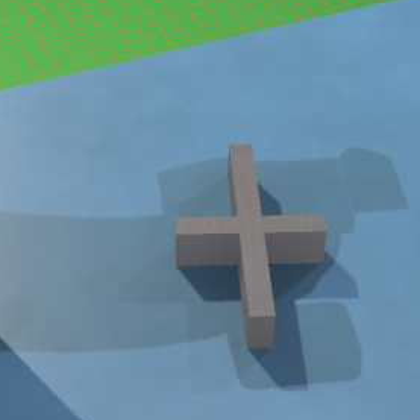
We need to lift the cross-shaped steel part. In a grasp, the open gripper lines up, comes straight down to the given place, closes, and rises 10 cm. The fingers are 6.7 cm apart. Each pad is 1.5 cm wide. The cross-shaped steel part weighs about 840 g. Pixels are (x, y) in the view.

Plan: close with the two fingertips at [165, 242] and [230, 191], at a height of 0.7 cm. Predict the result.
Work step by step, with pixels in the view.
Way in: a finger hits the cross-shaped steel part at [231, 167].
Answer: A finger hits the cross-shaped steel part on the way in.
